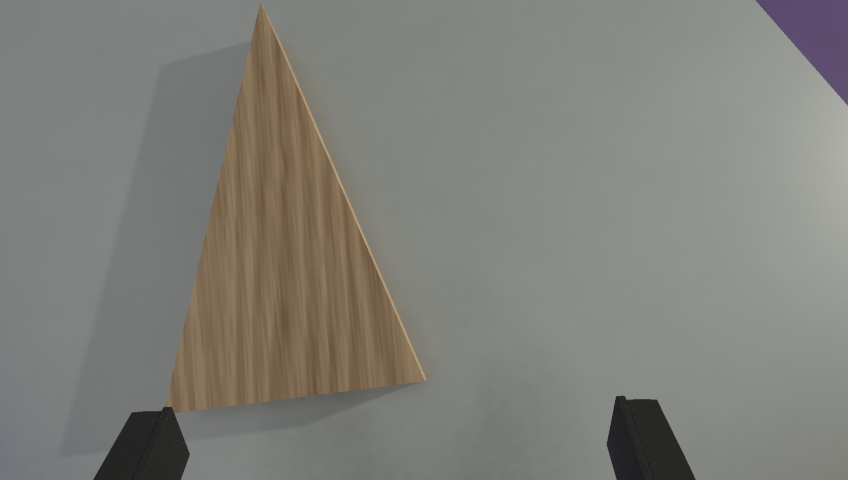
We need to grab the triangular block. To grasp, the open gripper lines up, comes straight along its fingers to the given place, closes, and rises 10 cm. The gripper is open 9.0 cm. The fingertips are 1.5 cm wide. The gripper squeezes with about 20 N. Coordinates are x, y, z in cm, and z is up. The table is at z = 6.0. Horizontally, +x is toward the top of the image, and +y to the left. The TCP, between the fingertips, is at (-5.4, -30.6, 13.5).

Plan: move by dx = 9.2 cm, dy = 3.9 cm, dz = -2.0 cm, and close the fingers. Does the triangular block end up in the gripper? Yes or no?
No

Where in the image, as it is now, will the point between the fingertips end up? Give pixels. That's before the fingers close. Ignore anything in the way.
(259, 63)
